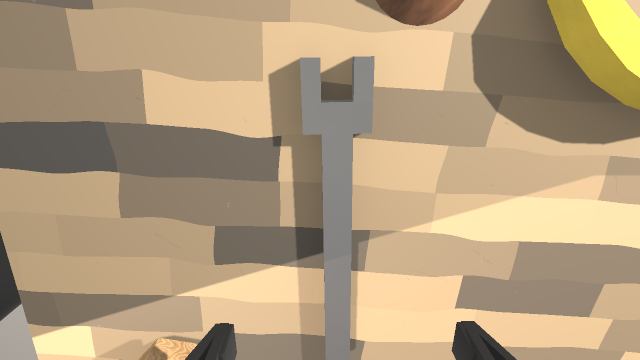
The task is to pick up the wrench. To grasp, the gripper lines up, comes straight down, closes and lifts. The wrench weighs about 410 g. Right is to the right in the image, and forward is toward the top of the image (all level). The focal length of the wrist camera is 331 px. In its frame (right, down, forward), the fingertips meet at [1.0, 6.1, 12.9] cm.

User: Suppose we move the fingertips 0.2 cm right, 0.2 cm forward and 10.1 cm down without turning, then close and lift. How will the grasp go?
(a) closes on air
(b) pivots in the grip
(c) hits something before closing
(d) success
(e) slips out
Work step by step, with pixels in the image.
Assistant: Open fingertips: [272, 216] and [398, 215]
Their height above the table: 0.3 cm
Way in: clear.
The fingers overlap it by 0.8 cm from their tips.
Width at the pads: 1.8 cm
Once gripped, the pads press on it head-on.
Weight: about 410 g
Center of mass: [337, 218], 0.1 cm horizontally from the middle of where it's gripped
The pads can hold that.
Answer: d
